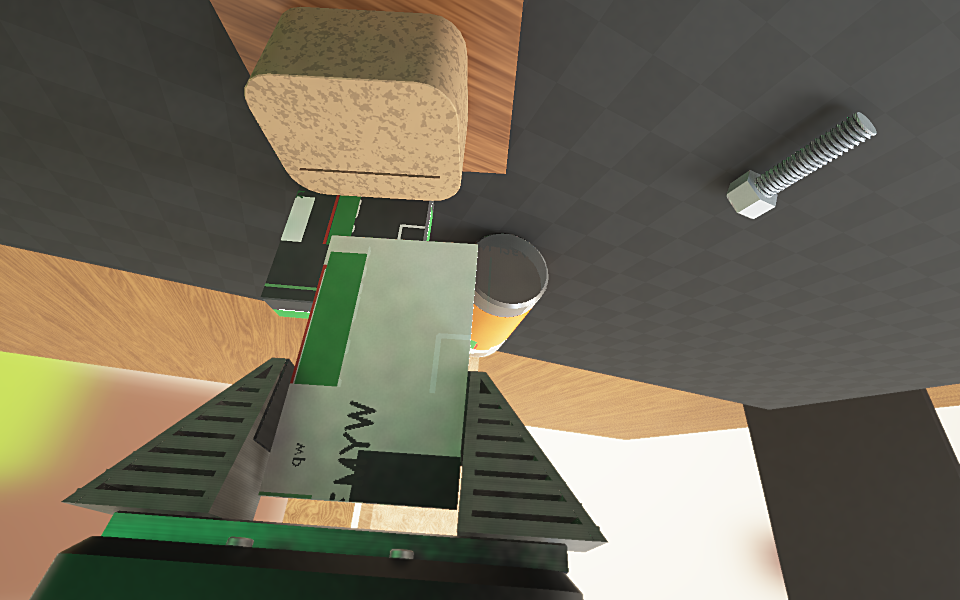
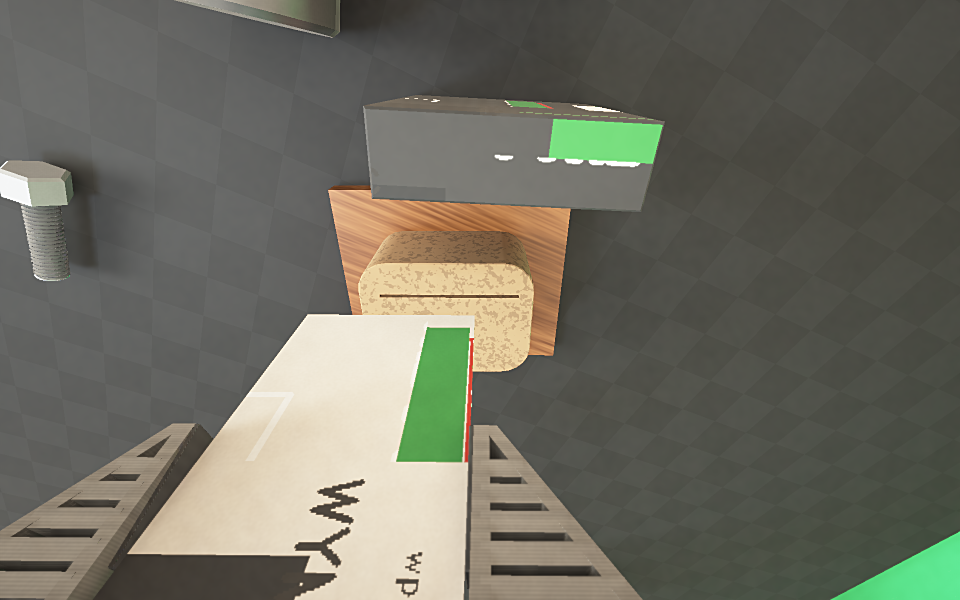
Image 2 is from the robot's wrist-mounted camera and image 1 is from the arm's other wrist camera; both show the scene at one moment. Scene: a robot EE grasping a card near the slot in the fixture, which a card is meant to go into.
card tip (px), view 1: [405, 240]
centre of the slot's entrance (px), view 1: [369, 173]
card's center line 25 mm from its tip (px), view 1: [394, 300]
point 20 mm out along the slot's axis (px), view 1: [358, 214]
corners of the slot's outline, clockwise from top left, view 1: [300, 167], [437, 176], [437, 178], [302, 170]
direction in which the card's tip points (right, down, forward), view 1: [0.06, -0.90, 0.44]
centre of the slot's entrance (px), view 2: [449, 296]
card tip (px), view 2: [391, 315]
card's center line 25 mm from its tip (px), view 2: [371, 365]
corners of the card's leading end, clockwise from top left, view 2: [312, 314], [470, 315], [470, 317], [312, 316]
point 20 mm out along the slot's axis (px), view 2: [444, 324]
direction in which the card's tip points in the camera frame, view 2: [0.01, -0.50, 0.87]
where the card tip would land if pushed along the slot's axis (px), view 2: [405, 280]
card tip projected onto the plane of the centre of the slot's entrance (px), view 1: [414, 188]
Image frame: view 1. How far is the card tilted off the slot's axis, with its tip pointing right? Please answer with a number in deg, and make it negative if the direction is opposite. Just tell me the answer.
0.0
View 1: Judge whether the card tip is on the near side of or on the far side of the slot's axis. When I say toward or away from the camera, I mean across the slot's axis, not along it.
far side
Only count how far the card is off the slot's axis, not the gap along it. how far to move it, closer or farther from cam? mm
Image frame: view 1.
closer, 0.9 mm
